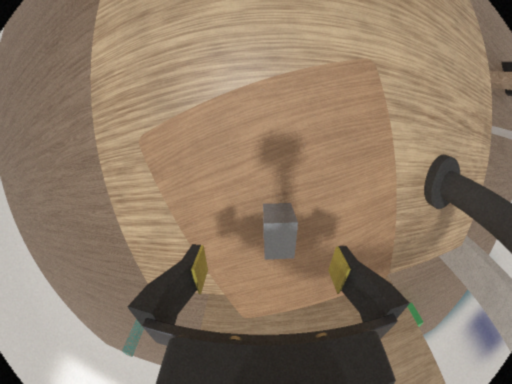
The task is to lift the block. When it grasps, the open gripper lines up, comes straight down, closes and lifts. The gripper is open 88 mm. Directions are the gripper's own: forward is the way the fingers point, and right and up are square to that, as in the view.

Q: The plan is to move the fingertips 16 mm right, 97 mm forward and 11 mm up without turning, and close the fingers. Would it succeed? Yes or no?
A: No
